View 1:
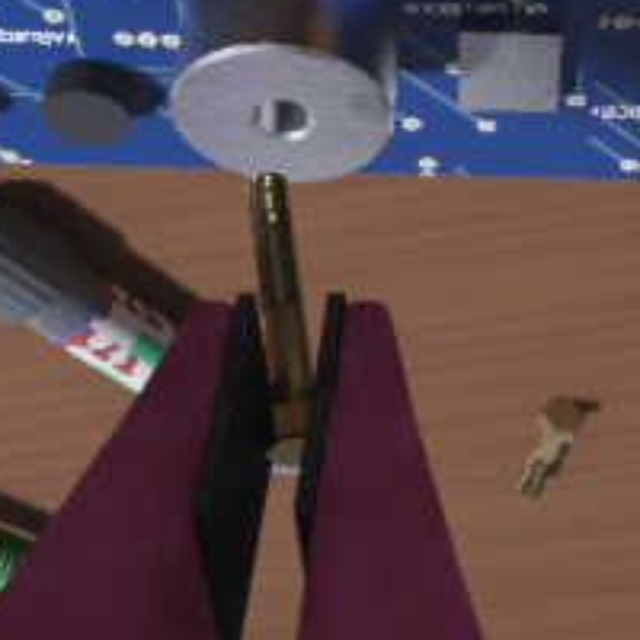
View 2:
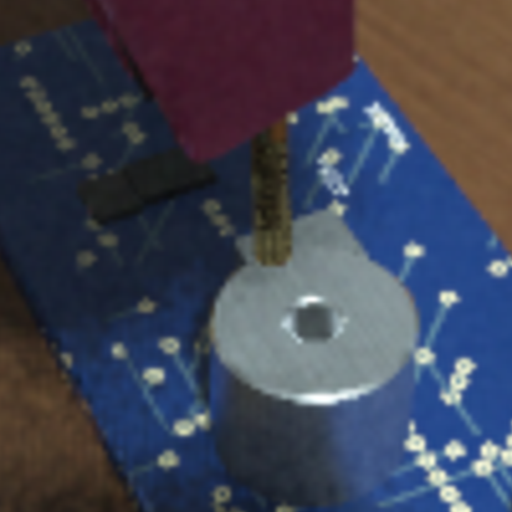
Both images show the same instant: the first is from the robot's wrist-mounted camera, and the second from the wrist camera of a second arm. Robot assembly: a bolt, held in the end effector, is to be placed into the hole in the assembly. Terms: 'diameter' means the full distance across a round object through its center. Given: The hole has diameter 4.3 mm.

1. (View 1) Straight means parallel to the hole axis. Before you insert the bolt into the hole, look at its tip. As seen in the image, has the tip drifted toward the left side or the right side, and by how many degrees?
The left side, 12.0 degrees
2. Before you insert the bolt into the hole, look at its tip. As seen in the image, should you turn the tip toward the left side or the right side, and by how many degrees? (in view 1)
The right side, 12.0 degrees
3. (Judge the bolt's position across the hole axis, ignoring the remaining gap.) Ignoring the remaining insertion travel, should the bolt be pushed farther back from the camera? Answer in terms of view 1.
Yes.
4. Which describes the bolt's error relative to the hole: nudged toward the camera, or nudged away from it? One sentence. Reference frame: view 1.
It's nudged toward the camera.
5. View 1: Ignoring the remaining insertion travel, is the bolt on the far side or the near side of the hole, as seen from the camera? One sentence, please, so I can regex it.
It is on the near side.
